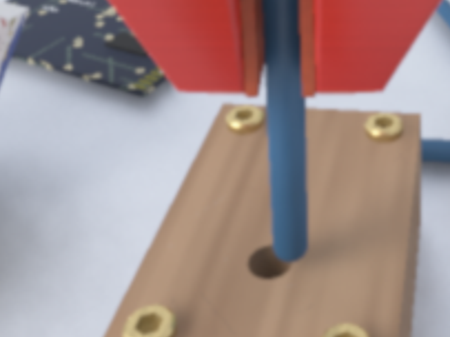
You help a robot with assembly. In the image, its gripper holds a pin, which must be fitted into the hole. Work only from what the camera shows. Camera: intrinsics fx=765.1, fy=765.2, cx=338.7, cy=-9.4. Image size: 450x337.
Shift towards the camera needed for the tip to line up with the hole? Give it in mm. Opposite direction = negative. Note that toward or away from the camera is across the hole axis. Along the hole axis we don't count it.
-1.0

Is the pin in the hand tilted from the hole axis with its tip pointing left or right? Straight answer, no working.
Left

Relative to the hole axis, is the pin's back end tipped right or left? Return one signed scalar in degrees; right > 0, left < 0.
3

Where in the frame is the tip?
[291, 257]

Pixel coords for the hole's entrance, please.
[270, 261]

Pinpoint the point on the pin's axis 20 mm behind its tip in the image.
[286, 122]

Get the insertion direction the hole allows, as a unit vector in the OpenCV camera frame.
[0.04, 0.90, 0.43]

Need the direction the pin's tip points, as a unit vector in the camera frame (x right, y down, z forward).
[0.00, 0.91, 0.40]

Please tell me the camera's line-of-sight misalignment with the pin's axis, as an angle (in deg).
47 degrees

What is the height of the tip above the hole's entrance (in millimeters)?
1.3 mm

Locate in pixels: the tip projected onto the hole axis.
[269, 254]

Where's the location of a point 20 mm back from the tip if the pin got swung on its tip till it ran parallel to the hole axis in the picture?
[278, 125]

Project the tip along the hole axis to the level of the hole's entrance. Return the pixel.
[291, 264]

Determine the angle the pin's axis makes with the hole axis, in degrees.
3 degrees
